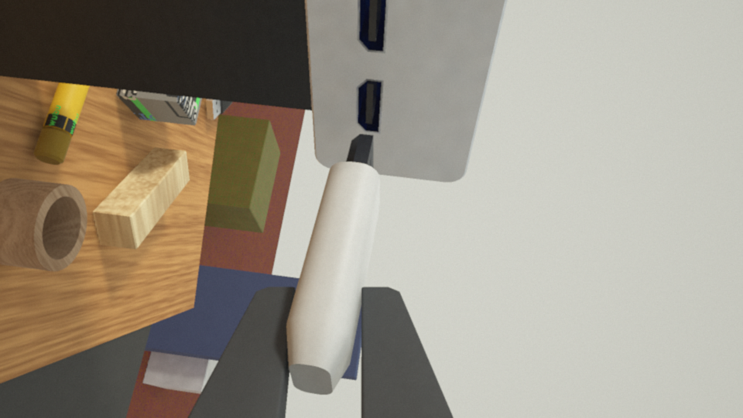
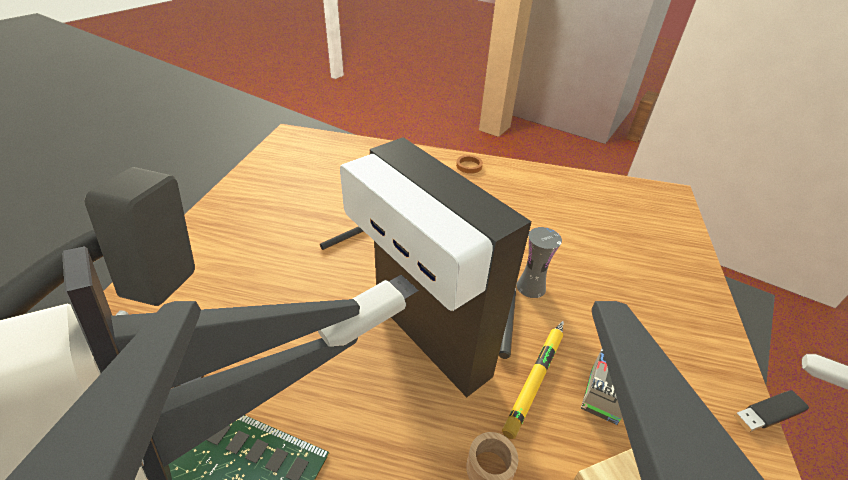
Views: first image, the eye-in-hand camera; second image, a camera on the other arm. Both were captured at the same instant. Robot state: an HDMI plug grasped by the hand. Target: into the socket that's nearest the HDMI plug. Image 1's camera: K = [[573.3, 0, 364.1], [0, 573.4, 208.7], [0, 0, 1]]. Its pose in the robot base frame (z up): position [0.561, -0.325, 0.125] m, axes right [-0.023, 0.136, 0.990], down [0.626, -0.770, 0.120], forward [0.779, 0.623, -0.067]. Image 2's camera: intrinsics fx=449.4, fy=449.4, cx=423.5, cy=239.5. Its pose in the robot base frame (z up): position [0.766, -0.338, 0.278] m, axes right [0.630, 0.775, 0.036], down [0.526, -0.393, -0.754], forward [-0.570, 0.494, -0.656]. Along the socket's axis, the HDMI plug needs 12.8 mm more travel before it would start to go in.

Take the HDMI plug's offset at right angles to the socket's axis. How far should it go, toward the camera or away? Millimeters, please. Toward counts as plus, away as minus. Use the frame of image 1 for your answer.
+2.7 mm
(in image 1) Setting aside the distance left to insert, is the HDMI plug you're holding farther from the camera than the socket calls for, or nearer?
Farther
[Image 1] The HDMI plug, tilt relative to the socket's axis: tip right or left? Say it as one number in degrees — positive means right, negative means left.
1.6
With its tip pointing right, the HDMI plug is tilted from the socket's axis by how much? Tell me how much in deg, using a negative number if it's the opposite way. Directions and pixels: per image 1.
1.6
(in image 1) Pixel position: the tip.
[362, 157]
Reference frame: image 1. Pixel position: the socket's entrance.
[369, 106]
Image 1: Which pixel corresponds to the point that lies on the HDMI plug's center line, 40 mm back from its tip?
[322, 330]
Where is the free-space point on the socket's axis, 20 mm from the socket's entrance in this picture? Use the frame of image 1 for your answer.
[355, 174]
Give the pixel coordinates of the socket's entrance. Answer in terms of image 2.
[426, 271]
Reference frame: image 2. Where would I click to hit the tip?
[410, 285]
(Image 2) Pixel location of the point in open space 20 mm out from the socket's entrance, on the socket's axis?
[394, 289]
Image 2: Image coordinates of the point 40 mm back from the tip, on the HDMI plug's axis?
[339, 326]
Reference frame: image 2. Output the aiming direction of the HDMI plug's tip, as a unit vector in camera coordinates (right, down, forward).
[0.78, -0.41, 0.48]
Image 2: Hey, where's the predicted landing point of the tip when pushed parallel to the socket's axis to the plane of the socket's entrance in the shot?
[430, 274]
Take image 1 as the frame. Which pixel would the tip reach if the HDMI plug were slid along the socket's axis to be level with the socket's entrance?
[370, 116]
